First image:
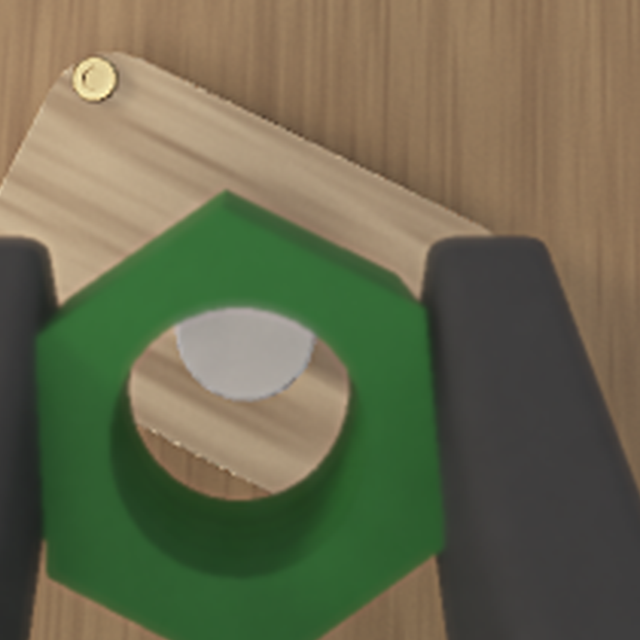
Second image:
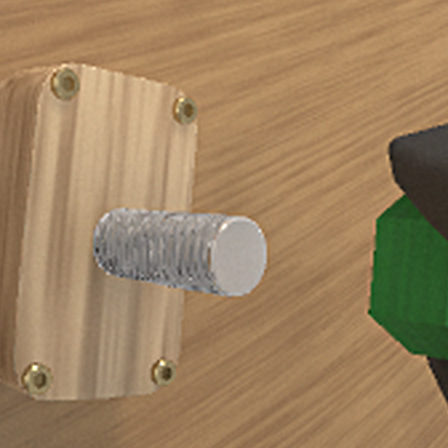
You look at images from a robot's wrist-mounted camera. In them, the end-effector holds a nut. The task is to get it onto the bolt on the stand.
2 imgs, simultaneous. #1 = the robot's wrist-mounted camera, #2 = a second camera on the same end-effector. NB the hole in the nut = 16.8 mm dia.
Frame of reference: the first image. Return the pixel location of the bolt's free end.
[245, 328]
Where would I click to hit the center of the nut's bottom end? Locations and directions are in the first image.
[239, 384]
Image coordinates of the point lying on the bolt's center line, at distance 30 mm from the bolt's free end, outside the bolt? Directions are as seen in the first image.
[238, 395]
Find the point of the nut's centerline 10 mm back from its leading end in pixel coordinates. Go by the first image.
[238, 424]
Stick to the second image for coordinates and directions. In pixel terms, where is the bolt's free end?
[241, 257]
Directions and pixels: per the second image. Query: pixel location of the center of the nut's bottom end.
[417, 264]
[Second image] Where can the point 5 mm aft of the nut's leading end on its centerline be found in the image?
[444, 266]
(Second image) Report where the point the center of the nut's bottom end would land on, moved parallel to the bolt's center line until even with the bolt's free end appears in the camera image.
[249, 252]
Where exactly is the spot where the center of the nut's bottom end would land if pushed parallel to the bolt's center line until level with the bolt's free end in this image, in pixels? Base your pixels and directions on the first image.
[247, 305]
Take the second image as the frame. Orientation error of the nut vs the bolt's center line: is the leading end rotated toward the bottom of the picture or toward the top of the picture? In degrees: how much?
2° up
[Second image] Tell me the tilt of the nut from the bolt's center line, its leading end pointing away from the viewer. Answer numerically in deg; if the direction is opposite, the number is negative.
1
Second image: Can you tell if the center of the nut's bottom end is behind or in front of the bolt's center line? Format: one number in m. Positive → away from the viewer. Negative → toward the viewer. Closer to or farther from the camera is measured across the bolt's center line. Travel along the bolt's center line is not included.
0.0022
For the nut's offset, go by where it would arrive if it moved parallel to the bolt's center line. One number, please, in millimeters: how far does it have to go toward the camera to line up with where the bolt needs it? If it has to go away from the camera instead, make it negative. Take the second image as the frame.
+2.2 mm
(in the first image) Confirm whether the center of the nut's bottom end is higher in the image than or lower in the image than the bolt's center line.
higher
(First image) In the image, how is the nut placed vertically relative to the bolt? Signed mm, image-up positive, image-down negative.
+2.4 mm
